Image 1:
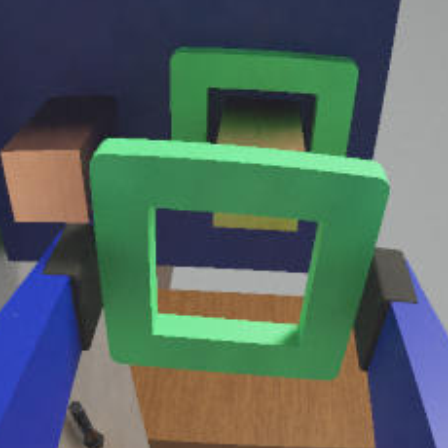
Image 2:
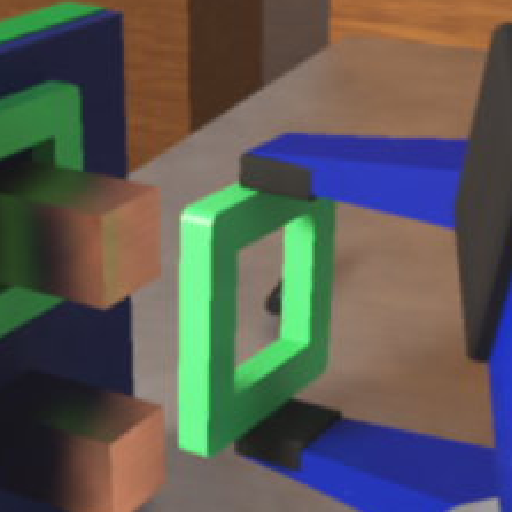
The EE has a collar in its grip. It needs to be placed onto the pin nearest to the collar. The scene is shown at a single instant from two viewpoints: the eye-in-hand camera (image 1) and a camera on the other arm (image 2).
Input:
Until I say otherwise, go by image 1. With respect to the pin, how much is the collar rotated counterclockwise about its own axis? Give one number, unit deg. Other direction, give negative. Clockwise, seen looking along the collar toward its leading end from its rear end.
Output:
-2
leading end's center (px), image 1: (232, 262)
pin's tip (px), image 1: (257, 192)
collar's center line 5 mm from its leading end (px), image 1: (231, 276)
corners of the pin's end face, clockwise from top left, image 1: (214, 151), (305, 157), (296, 231), (213, 226)
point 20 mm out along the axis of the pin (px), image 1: (256, 235)
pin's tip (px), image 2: (132, 247)
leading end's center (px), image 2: (247, 293)
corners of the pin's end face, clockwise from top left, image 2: (101, 216), (158, 186), (160, 276), (105, 309)
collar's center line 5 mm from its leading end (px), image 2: (266, 298)
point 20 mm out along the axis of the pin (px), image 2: (206, 264)
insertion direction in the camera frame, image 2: [-0.88, -0.20, 0.43]
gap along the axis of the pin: 30.4 mm
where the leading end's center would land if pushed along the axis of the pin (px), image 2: (133, 266)
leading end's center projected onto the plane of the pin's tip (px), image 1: (238, 192)
